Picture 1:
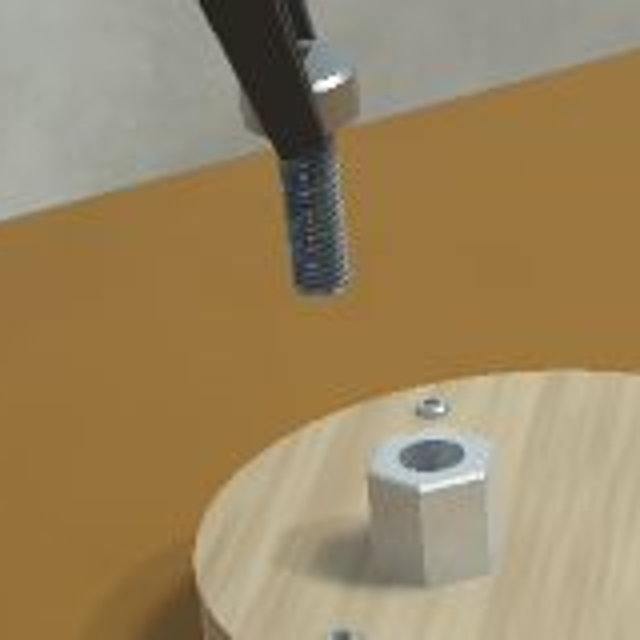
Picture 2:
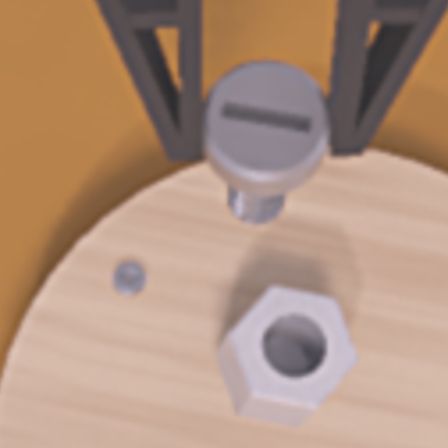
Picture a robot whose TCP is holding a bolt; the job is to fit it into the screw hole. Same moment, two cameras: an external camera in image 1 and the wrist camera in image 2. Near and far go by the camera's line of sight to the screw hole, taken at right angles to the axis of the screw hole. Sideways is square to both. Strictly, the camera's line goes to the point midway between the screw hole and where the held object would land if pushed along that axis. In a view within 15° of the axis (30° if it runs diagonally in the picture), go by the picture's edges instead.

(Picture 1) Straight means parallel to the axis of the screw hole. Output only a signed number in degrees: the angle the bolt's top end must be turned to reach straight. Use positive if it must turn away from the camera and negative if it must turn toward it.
6
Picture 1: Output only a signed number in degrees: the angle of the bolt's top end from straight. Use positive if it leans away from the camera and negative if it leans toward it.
-6
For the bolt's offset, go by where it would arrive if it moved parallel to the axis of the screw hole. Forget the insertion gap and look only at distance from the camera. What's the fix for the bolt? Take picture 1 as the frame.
Move it away from the camera.
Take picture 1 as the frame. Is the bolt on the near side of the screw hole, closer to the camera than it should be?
Yes
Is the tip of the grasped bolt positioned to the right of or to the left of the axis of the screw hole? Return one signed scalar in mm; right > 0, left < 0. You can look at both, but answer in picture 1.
-10.0
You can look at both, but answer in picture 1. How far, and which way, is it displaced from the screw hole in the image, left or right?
10.0 mm left
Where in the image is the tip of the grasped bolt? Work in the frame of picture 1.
(321, 283)
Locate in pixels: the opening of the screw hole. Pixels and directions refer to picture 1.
(431, 455)
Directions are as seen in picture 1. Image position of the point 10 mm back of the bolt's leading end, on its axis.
(310, 192)
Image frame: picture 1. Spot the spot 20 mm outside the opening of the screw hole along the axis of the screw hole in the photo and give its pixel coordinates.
(419, 285)
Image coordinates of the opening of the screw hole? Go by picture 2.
(294, 345)
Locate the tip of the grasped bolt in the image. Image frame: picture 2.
(256, 198)
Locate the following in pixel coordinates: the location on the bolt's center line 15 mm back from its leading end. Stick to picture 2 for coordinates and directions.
(262, 148)
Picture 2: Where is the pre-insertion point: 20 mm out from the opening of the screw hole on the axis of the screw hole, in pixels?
(326, 304)
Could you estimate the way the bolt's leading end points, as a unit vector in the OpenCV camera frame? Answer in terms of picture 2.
[0.01, 0.37, 0.93]
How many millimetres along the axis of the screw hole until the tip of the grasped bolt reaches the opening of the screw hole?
24.2 mm
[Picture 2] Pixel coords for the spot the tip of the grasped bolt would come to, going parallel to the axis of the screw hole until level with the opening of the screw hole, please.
(226, 261)
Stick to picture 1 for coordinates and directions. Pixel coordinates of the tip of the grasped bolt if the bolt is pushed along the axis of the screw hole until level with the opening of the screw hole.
(342, 495)
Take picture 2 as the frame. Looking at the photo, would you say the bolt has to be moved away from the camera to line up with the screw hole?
No
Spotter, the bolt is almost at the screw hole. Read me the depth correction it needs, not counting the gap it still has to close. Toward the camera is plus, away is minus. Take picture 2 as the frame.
+4.4 mm
